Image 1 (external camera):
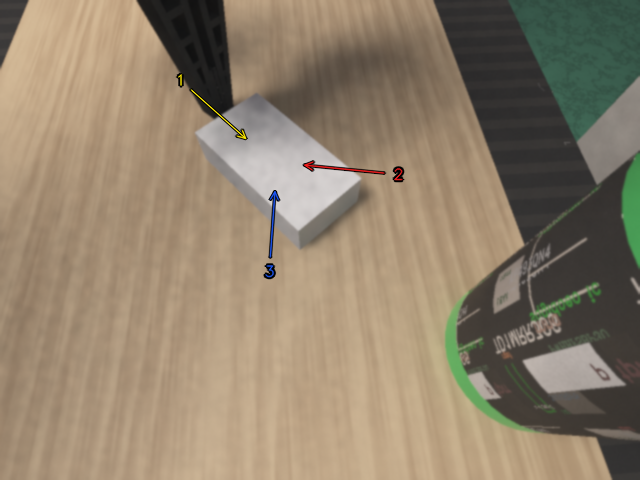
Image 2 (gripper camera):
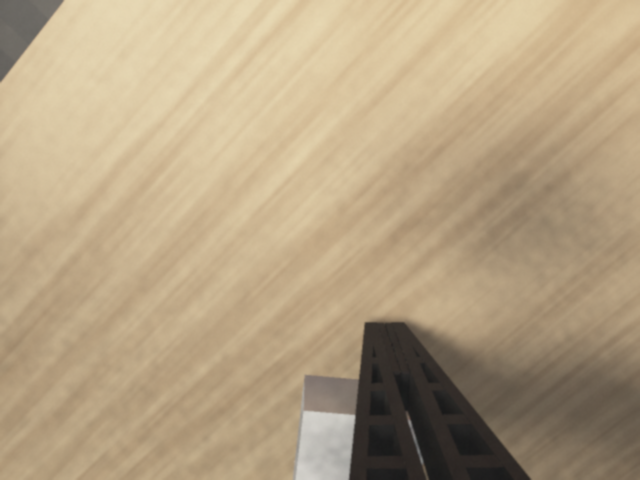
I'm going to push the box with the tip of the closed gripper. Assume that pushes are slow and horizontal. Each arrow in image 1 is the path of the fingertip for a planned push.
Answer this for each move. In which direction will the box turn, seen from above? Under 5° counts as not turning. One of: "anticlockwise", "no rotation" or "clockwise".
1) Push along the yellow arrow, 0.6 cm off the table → no rotation
